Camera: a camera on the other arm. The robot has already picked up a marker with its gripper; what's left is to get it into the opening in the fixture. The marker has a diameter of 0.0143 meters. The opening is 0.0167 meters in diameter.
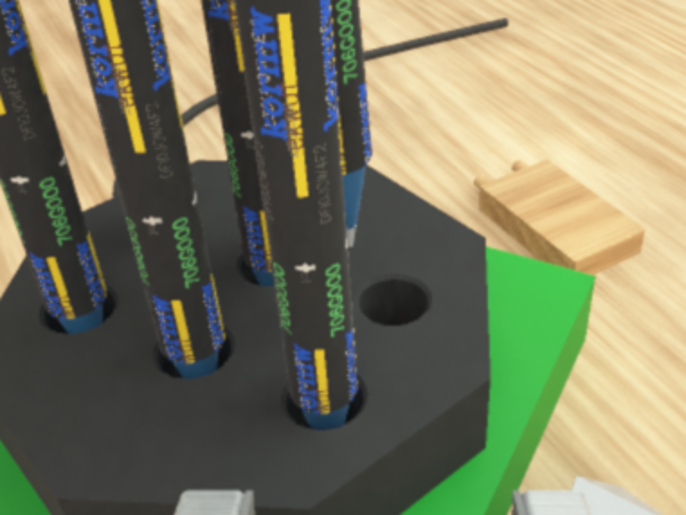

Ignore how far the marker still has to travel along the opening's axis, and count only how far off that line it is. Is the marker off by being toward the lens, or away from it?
Away from the lens, 3.3 mm.

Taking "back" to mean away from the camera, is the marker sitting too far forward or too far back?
too far back

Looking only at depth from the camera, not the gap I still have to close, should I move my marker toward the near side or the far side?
Toward the near side.

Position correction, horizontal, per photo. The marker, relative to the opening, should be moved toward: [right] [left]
Right
